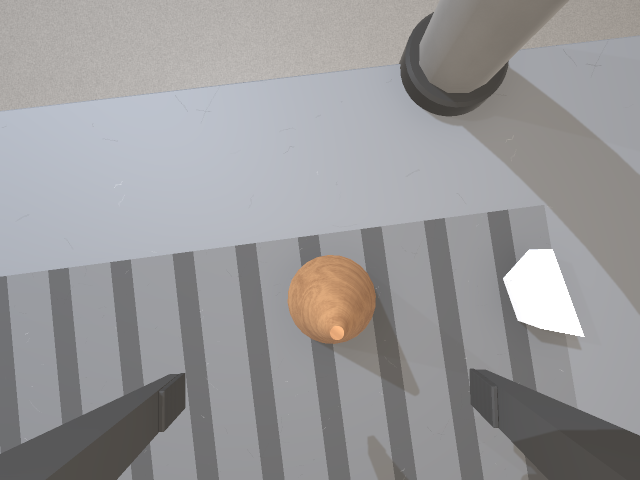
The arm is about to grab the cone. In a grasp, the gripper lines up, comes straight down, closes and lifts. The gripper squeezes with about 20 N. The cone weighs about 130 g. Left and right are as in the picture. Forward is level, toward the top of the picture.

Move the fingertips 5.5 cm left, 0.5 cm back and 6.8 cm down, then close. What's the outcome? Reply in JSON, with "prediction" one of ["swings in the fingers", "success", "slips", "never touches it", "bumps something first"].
{"prediction": "bumps something first"}

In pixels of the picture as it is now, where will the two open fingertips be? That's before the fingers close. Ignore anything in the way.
[145, 347] and [324, 344]

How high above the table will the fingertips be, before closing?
9.2 cm
